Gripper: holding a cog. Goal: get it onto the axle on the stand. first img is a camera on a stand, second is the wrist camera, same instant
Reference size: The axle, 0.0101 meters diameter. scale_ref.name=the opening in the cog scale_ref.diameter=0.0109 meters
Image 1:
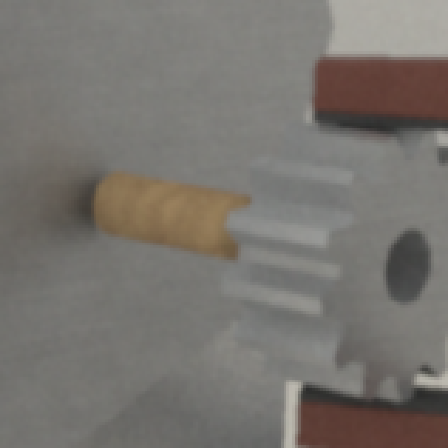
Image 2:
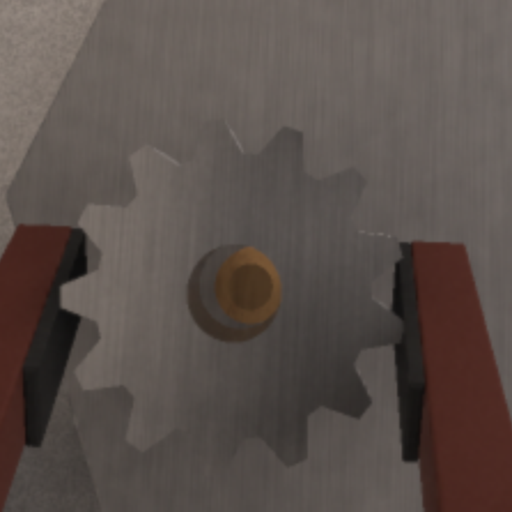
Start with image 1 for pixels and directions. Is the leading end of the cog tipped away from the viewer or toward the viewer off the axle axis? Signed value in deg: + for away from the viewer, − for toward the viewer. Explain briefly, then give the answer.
Leading end at [308, 247]
10 mm back along its center line: [361, 257]
If it were straight, that would be at [361, 257]
The difference has a component of 0.0 px away from the viewer
At about 4.16 px/mm, that's 0.0 / 4.16 = 0.0 mm
Its tail end leans asin(0.0 / 10) = 0° that way
Final answer: 0
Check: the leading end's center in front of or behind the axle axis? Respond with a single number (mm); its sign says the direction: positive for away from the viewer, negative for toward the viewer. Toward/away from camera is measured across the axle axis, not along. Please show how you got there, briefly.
Leading end at [308, 247], axle at [249, 229]
Gap along the axis ≈ 12.2 mm
Pushed straight on, it lands at [245, 234]
Its miss has a component of 2.9 px toward the viewer
Scale that way ≈ 4.2 px/mm
Offset = 2.9 / 4.2 = 0.7 mm
Final answer: -0.7
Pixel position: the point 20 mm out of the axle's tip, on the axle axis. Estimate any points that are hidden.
[353, 250]
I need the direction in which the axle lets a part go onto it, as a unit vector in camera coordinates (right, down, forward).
[-0.70, -0.12, 0.70]
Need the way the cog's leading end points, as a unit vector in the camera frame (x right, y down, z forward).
[-0.70, -0.12, 0.70]
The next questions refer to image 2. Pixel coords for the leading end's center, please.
[241, 284]
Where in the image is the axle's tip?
[250, 286]
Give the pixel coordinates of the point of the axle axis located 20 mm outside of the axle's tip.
[244, 295]
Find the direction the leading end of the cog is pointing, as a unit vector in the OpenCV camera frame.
[-0.02, 0.21, 0.98]
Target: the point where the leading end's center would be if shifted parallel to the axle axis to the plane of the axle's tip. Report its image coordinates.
[245, 280]
